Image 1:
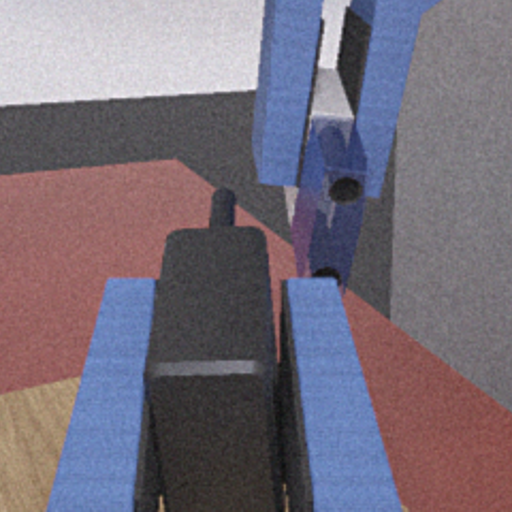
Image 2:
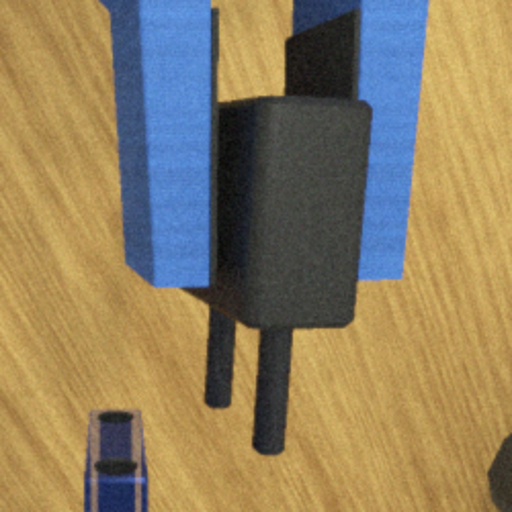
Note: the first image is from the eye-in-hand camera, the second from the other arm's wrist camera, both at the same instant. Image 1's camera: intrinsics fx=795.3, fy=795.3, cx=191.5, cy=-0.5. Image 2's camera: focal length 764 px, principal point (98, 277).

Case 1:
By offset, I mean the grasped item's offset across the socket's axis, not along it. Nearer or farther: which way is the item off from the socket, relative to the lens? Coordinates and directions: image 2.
Farther
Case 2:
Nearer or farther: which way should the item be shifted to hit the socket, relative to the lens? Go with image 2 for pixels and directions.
Nearer
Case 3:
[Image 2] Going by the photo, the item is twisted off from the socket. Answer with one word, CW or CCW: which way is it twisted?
CCW
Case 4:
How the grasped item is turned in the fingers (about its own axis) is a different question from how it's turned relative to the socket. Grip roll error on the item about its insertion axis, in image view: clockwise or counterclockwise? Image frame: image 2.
counterclockwise
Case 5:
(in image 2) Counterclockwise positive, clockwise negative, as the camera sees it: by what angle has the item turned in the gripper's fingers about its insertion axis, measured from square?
5°
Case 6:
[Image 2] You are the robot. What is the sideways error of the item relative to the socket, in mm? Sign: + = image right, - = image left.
+18.2 mm
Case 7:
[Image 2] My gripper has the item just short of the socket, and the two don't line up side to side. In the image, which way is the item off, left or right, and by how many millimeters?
Right, 18.2 mm
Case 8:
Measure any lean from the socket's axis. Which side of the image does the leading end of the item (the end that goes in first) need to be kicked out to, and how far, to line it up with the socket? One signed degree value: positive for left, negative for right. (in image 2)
-3°
